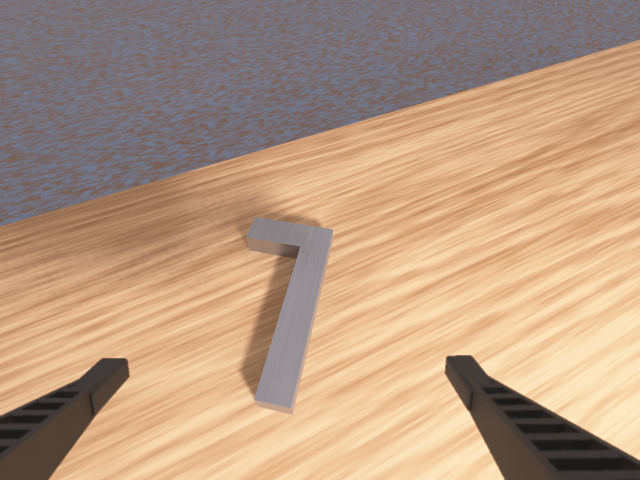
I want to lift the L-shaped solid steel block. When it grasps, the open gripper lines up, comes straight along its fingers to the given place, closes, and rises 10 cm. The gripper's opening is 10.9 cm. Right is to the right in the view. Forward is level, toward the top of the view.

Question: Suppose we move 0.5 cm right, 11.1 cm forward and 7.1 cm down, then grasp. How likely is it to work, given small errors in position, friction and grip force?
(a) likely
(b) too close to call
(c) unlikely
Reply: c
